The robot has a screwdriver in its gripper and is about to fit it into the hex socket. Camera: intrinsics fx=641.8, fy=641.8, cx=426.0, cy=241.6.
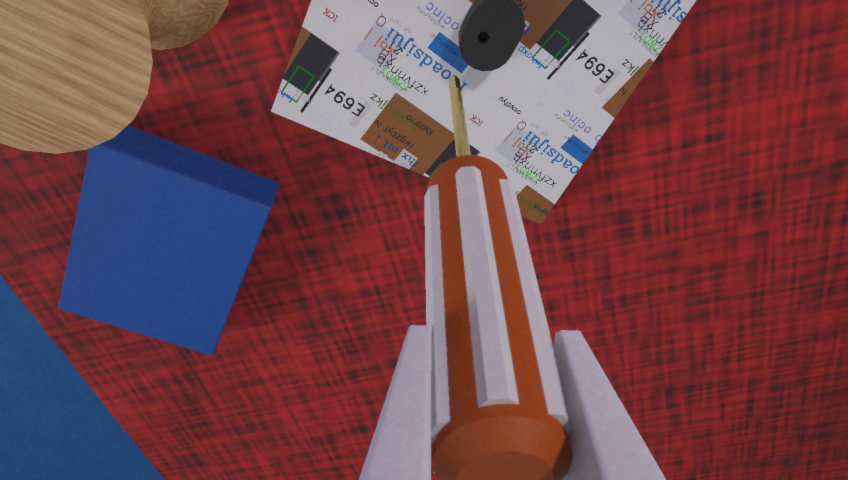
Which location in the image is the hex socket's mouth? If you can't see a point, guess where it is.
[483, 37]
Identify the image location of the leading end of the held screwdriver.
[454, 80]
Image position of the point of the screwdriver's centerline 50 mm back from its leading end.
[463, 154]
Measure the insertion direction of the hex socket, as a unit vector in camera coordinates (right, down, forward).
[-0.01, -0.57, 0.82]
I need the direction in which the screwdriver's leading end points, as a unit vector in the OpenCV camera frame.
[-0.01, -0.57, 0.82]
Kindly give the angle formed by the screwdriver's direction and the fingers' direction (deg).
2°
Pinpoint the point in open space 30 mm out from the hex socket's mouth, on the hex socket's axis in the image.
[491, 68]
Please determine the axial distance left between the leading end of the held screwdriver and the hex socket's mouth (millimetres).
24 mm
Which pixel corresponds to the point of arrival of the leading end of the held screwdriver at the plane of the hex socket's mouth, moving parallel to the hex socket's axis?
[450, 55]
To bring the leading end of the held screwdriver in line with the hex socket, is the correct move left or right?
right
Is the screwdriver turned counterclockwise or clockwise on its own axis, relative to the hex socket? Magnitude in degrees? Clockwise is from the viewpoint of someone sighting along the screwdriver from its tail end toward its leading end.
counterclockwise, 24°
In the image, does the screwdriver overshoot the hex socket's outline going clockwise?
No.
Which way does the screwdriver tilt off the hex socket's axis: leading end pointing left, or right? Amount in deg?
0°
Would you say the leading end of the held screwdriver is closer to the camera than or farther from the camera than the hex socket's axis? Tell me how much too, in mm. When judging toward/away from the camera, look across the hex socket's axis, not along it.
farther, 4 mm
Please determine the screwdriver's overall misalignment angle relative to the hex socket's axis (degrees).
0°
